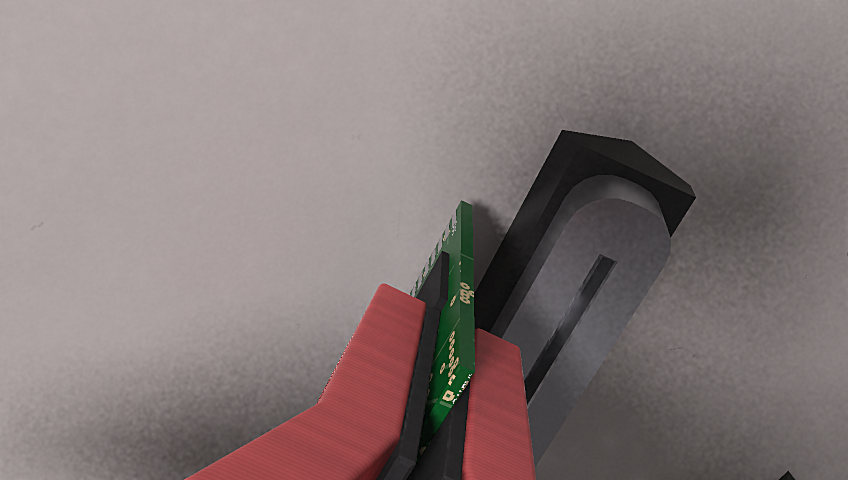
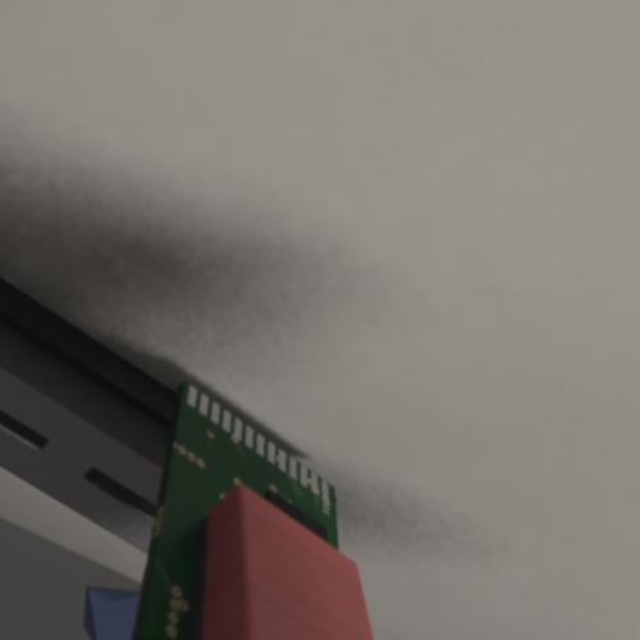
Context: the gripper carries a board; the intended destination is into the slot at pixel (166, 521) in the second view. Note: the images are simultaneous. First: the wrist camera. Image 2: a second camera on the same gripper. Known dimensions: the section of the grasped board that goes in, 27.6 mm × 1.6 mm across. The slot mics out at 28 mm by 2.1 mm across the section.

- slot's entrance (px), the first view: (558, 340)
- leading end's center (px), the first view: (420, 285)
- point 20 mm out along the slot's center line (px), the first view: (565, 429)
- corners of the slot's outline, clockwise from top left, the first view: (600, 256), (615, 262), (520, 417), (507, 411)
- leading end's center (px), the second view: (258, 437)
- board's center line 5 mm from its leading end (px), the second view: (257, 464)
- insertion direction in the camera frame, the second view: [0.00, -0.37, 0.93]
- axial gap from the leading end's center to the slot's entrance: 1.3 mm
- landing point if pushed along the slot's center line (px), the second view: (258, 431)
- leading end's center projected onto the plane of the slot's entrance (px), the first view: (421, 280)
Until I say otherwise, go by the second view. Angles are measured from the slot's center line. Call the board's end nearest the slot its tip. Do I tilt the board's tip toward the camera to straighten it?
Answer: No.
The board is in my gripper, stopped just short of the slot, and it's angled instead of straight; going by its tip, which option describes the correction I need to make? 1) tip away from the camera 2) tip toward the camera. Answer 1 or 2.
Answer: 1
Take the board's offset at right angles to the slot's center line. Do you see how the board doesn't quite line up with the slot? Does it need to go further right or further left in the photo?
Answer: It needs to go further left.
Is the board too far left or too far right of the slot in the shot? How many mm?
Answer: Right, 12.2 mm
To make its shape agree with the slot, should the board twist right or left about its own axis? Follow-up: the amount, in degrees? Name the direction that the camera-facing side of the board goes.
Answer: left, 2°
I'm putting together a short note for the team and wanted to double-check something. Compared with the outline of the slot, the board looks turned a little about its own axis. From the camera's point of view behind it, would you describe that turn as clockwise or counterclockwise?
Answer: Clockwise
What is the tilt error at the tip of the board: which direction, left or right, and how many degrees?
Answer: Right, 2°
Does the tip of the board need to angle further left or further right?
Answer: Further left
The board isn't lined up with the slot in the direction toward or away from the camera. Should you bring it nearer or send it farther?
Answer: Farther
